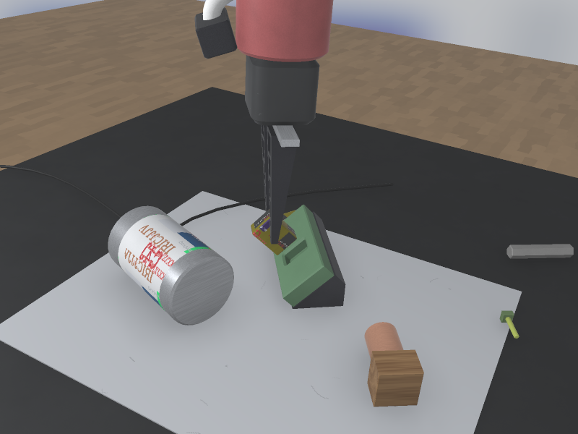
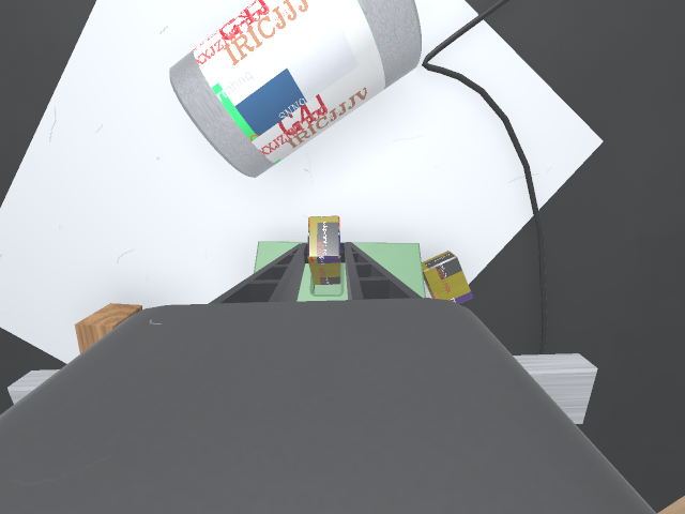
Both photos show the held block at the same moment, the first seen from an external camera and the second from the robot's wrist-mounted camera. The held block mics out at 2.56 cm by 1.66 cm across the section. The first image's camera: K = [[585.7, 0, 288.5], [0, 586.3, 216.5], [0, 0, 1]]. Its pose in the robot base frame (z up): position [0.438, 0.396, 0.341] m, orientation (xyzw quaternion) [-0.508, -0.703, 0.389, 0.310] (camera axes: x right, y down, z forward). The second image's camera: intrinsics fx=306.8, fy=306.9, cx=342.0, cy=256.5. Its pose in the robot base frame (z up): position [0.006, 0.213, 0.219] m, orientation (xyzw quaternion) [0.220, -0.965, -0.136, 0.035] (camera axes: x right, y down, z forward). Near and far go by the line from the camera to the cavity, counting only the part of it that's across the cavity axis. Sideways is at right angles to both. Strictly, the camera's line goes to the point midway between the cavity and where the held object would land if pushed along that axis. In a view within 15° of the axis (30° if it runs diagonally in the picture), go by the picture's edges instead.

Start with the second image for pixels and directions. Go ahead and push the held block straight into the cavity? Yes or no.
Yes. It's lined up and straight, so slide it straight in.
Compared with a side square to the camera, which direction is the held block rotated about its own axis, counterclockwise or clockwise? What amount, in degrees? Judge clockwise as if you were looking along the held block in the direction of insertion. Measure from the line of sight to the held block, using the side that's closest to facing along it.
clockwise, 4°
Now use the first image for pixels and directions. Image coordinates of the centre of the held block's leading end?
(286, 243)
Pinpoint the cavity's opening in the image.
(294, 251)
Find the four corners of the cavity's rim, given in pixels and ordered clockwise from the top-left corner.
(283, 254), (303, 237), (306, 247), (285, 264)
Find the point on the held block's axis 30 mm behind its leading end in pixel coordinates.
(264, 224)
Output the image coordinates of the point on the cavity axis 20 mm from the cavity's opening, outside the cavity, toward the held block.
(281, 238)
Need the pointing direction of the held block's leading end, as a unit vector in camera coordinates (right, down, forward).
[0.66, 0.59, 0.47]
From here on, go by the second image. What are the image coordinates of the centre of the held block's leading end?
(326, 265)
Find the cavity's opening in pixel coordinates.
(327, 274)
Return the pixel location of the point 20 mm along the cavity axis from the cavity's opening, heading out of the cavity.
(326, 260)
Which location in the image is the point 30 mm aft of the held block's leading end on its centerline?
(324, 240)
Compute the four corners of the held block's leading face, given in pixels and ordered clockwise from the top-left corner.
(314, 249), (338, 248), (339, 283), (314, 284)
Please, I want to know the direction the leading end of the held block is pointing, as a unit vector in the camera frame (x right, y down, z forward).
[0.00, 0.47, 0.88]
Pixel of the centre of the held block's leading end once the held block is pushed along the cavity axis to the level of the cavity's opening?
(327, 274)
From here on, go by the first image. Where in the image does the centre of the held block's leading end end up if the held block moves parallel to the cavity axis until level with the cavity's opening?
(294, 251)
